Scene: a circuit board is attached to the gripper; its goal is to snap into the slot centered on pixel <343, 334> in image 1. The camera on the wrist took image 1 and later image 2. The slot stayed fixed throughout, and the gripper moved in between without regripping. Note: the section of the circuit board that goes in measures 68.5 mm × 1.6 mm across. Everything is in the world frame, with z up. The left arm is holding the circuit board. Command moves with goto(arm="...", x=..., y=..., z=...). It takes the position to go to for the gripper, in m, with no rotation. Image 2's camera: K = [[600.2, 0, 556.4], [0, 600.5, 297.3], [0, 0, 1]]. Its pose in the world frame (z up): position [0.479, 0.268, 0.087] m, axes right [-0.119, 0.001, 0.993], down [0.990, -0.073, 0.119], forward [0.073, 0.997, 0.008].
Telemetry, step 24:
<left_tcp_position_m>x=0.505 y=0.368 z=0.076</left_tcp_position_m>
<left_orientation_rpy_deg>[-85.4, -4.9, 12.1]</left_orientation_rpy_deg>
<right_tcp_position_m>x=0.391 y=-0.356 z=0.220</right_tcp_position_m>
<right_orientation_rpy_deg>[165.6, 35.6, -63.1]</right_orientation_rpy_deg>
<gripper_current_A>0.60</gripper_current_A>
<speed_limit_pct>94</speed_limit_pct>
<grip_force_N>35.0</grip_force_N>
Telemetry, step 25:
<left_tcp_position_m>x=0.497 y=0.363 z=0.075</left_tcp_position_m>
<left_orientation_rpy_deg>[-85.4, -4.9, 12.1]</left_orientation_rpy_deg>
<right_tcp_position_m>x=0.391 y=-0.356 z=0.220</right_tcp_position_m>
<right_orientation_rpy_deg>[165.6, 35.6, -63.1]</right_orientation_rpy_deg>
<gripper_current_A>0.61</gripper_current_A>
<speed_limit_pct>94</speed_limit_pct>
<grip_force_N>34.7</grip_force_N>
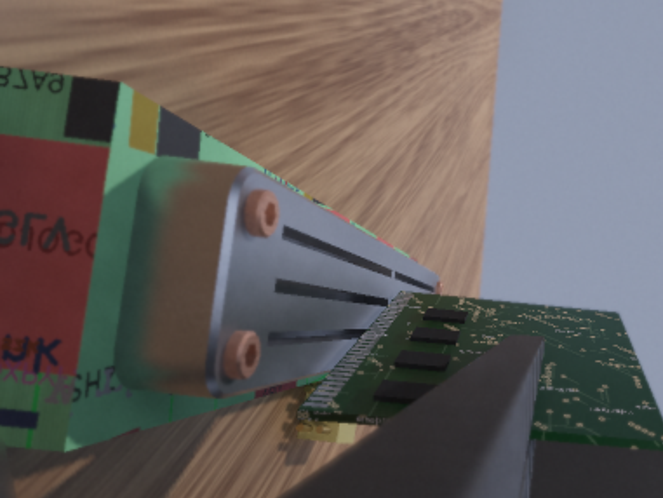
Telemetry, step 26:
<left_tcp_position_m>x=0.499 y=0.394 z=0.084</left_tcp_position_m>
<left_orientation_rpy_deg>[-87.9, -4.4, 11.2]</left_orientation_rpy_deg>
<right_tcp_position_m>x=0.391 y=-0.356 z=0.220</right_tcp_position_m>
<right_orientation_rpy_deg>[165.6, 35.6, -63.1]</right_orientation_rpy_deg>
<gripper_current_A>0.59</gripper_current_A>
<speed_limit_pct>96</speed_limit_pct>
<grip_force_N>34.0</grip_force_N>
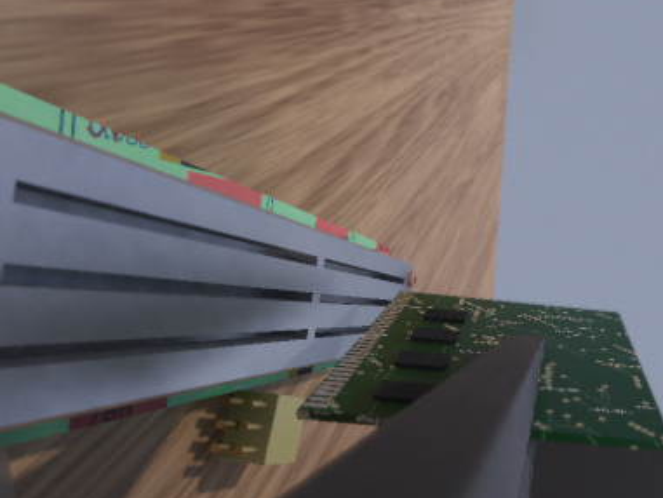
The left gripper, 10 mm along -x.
goto(arm="left", x=0.489, y=0.394, z=0.084)
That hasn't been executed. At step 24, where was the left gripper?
x=0.505 y=0.368 z=0.076
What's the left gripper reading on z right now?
0.084
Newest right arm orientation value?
[165.6, 35.6, -63.1]
